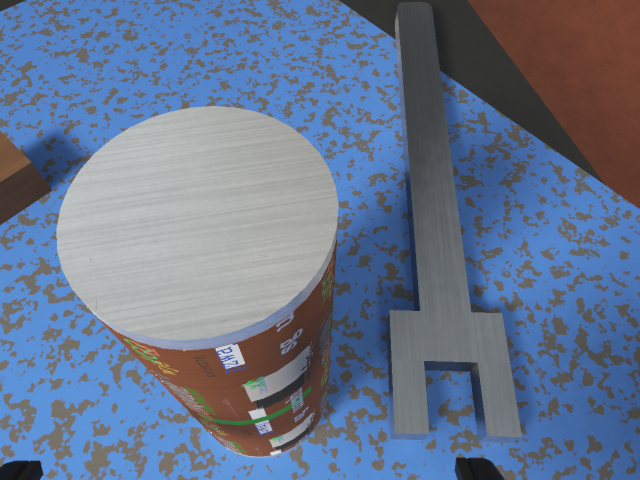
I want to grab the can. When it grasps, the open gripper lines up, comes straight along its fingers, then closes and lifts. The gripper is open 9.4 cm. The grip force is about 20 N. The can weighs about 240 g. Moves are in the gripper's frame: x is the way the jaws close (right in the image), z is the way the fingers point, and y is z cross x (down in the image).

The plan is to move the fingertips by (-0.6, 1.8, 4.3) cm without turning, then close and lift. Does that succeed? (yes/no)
no

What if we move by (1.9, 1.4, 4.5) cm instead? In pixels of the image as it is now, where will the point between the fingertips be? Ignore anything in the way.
(326, 396)

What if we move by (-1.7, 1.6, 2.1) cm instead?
(200, 457)

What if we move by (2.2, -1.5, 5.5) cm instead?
(337, 299)

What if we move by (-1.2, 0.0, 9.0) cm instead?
(246, 294)
